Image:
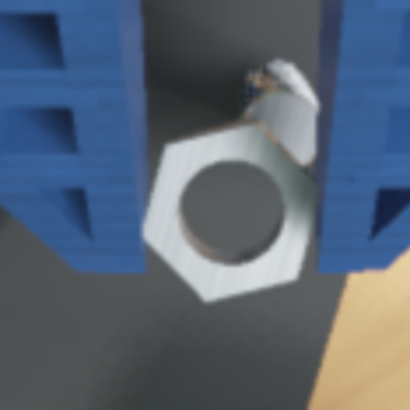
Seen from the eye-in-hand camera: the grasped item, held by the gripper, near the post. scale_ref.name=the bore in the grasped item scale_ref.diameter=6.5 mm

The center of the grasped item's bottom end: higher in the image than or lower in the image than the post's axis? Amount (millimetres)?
lower, 3 mm
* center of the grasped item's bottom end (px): (231, 201)
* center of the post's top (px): (282, 131)
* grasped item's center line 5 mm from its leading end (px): (231, 212)
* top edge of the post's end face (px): (283, 90)
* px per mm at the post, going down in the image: 14.2
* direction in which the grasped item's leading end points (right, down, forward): [0.01, -0.10, 1.00]
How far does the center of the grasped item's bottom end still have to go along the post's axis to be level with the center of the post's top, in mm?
Can't tell exactly from nearly end-on: probably 10 to 22 mm. A look from the side would help.
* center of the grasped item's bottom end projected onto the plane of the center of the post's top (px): (231, 169)
